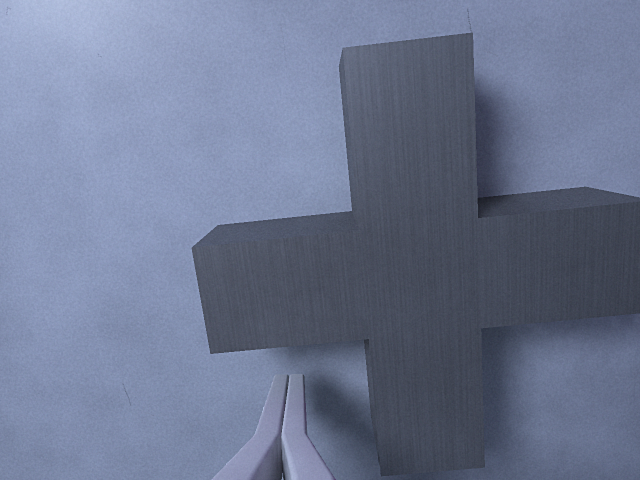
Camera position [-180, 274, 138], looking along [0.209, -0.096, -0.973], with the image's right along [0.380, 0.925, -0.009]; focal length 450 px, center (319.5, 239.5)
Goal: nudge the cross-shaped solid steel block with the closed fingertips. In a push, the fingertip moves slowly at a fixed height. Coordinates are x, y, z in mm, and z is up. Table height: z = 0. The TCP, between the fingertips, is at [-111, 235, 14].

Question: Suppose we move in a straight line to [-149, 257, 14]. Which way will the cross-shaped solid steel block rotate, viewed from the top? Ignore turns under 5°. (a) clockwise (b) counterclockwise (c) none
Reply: a

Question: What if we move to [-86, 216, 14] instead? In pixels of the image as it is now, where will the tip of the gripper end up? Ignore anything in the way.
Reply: [266, 477]
